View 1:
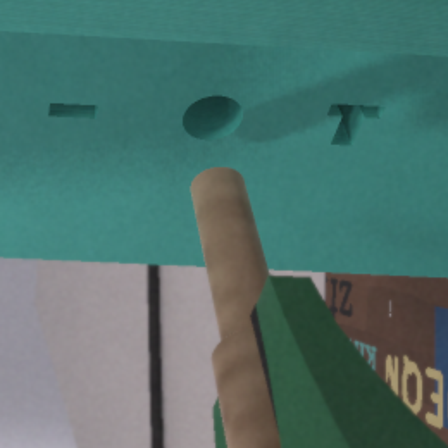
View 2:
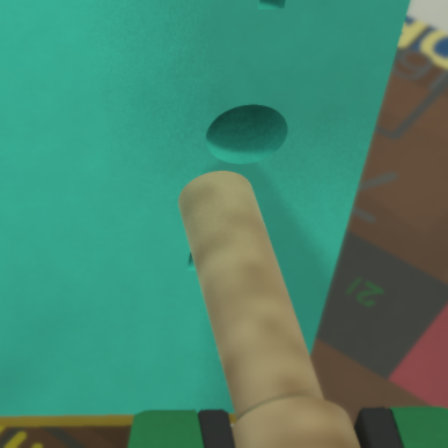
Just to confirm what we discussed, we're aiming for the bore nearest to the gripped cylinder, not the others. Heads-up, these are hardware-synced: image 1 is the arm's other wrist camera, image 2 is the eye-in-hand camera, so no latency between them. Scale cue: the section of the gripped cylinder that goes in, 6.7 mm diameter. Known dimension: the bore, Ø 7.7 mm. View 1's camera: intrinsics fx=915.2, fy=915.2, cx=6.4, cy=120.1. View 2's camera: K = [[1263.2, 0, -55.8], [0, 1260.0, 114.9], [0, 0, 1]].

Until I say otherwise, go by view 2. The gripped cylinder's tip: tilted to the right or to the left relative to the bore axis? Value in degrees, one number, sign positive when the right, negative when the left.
-3
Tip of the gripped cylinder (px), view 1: (217, 186)
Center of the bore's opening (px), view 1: (212, 118)
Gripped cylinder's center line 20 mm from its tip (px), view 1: (247, 314)
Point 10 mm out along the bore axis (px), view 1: (226, 174)
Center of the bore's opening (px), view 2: (246, 134)
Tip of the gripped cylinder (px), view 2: (215, 198)
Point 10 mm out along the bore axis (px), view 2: (266, 211)
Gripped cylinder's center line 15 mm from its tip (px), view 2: (255, 327)
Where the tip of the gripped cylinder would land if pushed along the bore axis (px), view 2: (201, 137)
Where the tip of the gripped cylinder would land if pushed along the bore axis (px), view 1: (206, 142)
